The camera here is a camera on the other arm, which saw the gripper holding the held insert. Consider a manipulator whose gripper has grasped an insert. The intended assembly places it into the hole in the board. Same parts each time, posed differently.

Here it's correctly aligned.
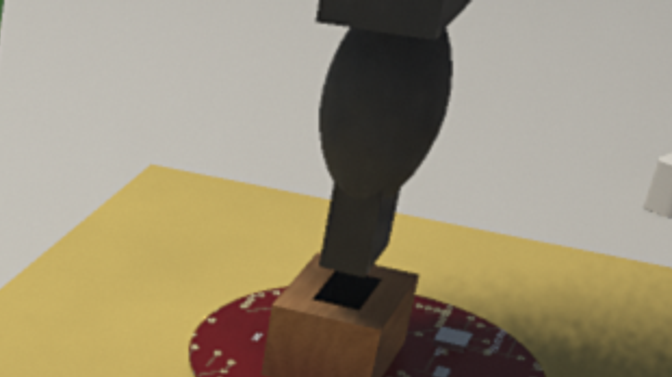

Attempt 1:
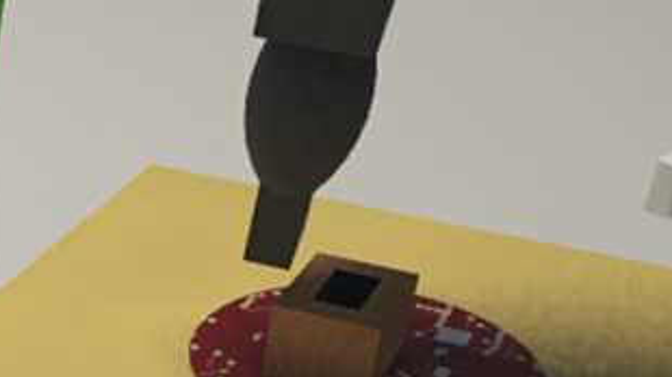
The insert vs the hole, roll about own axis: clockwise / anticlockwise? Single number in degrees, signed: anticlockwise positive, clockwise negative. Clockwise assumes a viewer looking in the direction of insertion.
10
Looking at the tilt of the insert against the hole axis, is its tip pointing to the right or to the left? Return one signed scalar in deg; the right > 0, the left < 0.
-4
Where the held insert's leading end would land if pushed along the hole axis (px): [266, 288]

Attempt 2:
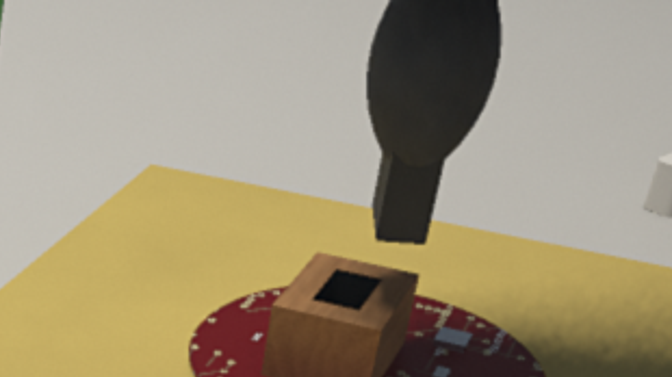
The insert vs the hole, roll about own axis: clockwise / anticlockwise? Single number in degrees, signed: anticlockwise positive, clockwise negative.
19
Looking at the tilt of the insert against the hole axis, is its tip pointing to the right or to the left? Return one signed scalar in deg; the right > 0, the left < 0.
0
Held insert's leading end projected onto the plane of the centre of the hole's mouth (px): [384, 289]

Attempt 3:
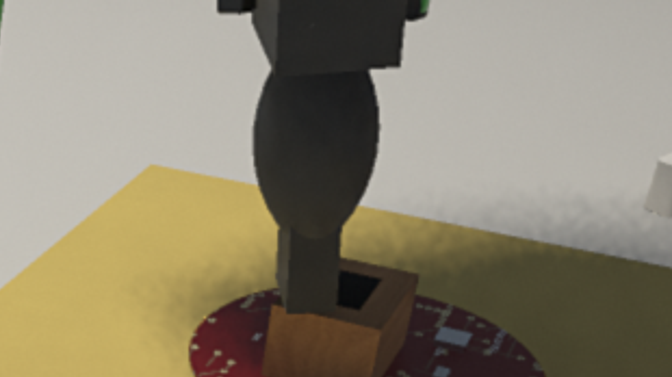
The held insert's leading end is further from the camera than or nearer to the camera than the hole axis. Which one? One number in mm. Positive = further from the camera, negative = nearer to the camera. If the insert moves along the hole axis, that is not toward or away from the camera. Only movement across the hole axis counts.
-10.3
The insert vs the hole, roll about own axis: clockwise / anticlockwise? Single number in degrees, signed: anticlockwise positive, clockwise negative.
26
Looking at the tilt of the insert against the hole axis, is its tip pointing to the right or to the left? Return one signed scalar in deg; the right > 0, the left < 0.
6
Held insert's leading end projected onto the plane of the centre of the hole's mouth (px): [303, 306]

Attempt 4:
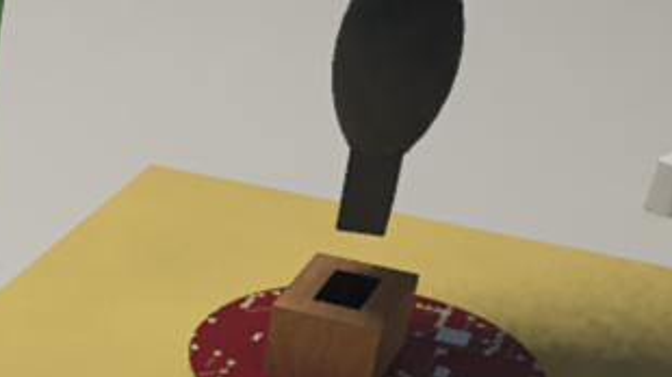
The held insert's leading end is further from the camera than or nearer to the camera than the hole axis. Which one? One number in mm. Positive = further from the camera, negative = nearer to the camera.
1.9
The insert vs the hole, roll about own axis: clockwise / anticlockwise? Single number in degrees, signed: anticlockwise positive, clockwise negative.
10
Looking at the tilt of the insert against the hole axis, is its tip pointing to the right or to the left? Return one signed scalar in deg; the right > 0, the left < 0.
0
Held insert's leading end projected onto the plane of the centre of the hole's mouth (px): [351, 285]

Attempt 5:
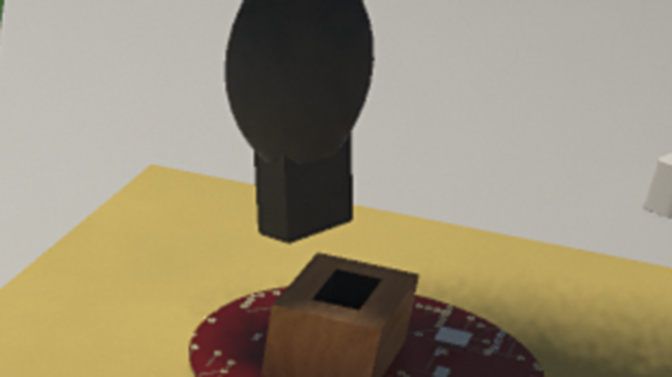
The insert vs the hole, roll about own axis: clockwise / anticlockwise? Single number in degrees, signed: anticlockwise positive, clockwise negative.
-33
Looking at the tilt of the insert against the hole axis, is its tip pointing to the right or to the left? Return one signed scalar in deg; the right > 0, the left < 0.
11
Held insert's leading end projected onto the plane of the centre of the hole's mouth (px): [296, 283]

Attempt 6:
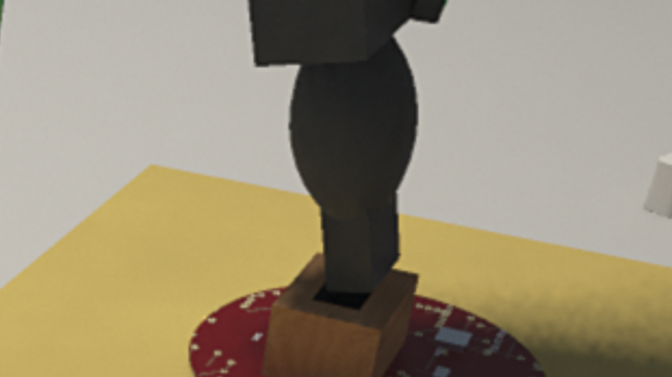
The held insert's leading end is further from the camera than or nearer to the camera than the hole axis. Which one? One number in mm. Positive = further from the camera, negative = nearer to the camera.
1.9
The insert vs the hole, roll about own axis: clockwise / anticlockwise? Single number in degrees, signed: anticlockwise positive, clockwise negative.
-4
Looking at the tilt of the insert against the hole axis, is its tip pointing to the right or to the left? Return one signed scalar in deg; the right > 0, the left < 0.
14
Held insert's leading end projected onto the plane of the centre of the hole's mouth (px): [361, 286]
